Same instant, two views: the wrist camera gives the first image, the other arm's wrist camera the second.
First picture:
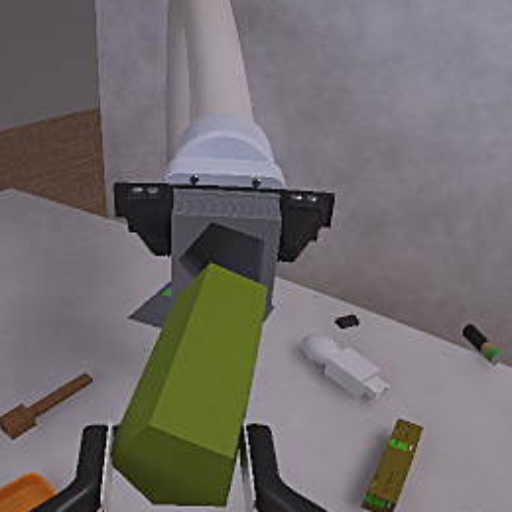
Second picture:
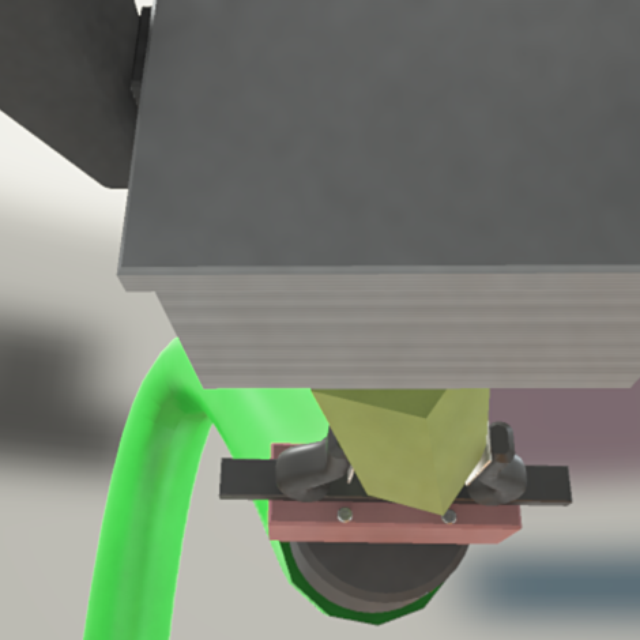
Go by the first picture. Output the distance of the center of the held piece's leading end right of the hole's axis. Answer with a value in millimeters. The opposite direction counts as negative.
-0.1
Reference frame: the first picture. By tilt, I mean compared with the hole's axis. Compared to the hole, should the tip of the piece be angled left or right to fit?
Left.
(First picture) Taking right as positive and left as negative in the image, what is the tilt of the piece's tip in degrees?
9°
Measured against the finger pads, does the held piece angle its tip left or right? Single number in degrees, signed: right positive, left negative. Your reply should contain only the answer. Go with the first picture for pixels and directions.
14
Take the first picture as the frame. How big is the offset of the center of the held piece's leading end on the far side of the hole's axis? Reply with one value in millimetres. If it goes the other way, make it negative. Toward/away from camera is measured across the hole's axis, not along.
-7.5
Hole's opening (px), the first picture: [224, 262]
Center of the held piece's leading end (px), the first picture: [223, 305]
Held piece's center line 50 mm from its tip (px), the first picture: [194, 402]
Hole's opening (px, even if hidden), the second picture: [408, 217]
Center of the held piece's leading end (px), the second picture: [390, 330]
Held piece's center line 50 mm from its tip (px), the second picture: [412, 423]
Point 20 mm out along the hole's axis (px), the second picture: [398, 300]
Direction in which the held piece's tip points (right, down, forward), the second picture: [-0.17, -0.36, -0.92]
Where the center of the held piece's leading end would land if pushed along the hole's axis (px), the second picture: [410, 168]
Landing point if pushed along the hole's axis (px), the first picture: [224, 247]
